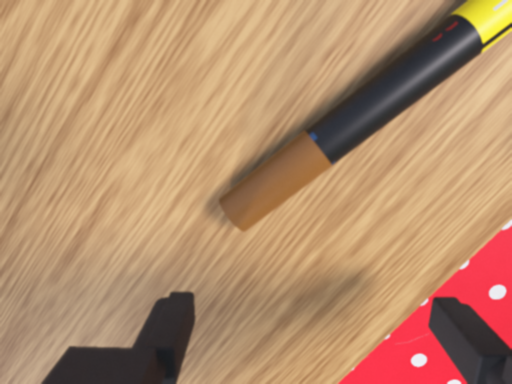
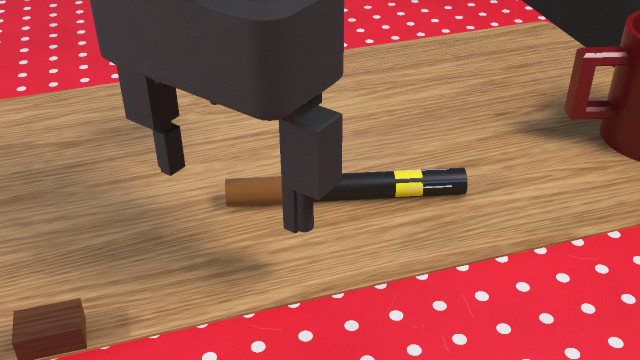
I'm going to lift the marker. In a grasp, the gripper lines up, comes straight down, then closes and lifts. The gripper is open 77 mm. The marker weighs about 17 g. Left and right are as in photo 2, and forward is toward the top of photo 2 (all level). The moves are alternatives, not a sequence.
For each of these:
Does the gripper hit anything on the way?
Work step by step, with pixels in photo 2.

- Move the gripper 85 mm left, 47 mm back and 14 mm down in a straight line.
Path of the gripper's tip: (231, 195) to (49, 278)
Height above the table: 32 mm to 19 mm
Nothing is in the way.
Answer: No.

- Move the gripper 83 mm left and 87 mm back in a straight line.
Path of the gripper's tip: (231, 195) to (18, 319)
Height above the table: 32 mm to 32 mm
Nothing is in the way.
Answer: No.

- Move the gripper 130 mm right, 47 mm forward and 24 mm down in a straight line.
Path of the gripper's tip: (231, 195) to (462, 178)
Height above the table: 32 mm to 9 mm
Nothing is in the way.
Answer: No.
